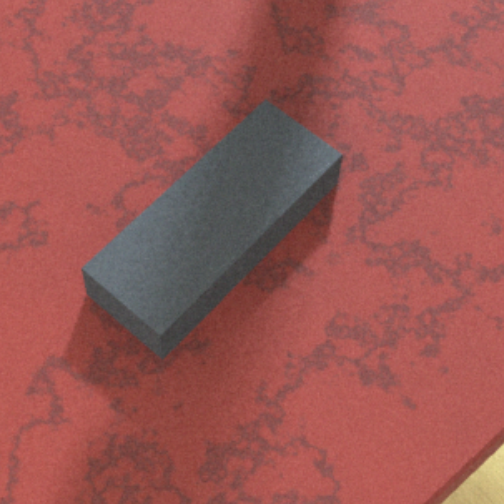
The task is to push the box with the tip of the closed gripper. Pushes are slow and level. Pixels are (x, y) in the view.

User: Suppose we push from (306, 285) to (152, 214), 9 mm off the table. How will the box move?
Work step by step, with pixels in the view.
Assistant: In the view, it goes mostly left.
The center of mass is at (216, 223).
The push's line passes below the center of mass.
Pushing left, below the center of mass, turns it clockwise.
Answer: It slides, and turns clockwise by about 35° (seen from above).
